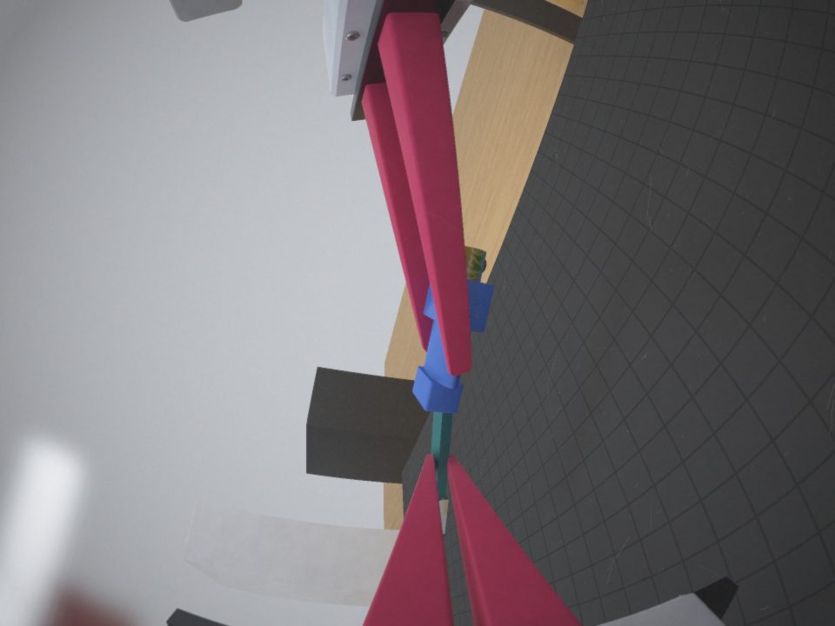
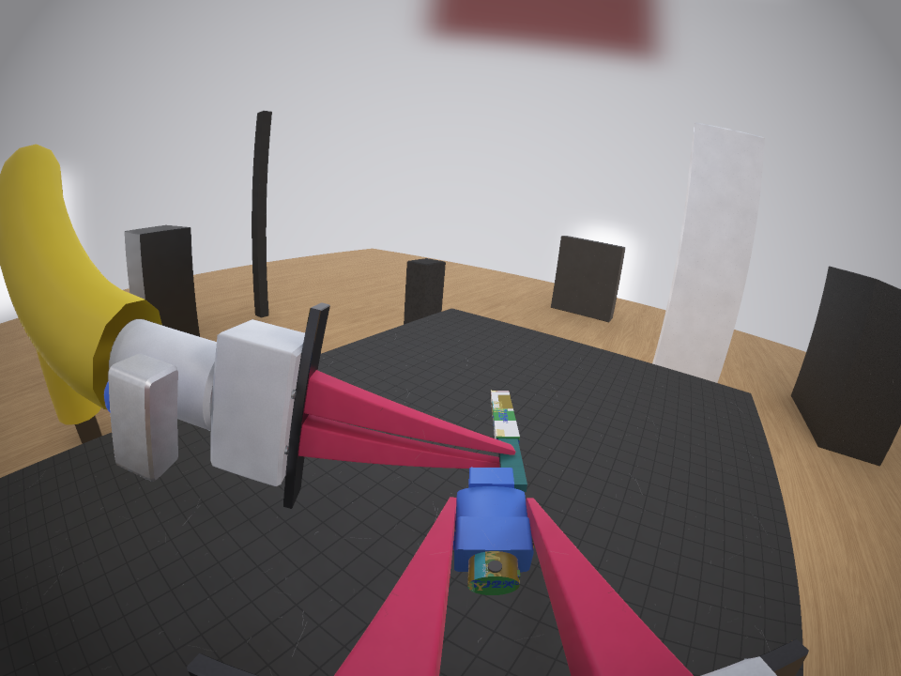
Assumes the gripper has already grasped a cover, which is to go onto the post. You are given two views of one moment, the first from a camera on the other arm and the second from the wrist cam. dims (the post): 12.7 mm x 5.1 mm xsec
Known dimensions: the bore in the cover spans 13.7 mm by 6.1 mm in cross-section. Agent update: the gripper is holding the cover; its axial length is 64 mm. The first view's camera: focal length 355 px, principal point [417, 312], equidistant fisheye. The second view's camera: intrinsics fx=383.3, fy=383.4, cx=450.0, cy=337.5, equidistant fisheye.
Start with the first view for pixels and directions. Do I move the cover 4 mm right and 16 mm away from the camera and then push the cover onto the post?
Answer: Not yet. Tilt the cover's tail end 9° left and 4° towards the camera, pivoting on its leading end. Then make that move, and slide it straight on.
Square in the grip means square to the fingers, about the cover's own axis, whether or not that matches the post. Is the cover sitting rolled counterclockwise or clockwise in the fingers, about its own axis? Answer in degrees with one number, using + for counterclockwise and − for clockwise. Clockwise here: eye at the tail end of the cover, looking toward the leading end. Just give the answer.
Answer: 0
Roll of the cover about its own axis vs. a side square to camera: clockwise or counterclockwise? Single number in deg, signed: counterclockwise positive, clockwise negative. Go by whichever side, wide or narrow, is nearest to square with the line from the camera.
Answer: +22
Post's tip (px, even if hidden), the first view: [443, 397]
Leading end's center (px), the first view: [433, 402]
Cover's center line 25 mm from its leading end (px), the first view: [446, 345]
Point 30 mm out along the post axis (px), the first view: [447, 334]
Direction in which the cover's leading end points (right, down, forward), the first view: [-0.20, 0.97, 0.10]
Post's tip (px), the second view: [514, 488]
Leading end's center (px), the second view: [490, 477]
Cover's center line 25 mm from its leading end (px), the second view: [491, 513]
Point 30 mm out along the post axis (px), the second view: [520, 523]
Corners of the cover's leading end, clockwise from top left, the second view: [469, 466], [512, 467], [510, 487], [468, 486]
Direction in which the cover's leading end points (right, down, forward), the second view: [0.06, -0.36, 0.93]
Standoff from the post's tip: 4 mm
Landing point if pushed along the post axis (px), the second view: [490, 473]
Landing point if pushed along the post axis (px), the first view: [432, 411]
